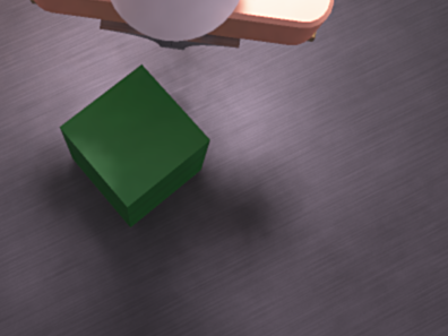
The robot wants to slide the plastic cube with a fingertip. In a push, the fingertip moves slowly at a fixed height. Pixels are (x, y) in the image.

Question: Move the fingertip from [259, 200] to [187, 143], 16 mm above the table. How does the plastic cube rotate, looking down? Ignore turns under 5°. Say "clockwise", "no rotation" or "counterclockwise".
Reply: counterclockwise
